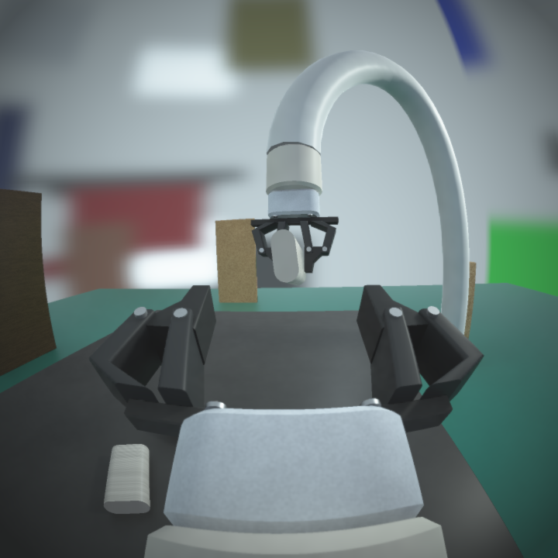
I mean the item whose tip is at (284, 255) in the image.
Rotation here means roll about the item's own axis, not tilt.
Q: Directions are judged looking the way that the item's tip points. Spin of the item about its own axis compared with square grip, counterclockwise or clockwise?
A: clockwise
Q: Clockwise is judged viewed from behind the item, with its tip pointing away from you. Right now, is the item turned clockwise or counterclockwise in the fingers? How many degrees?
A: clockwise, 7°
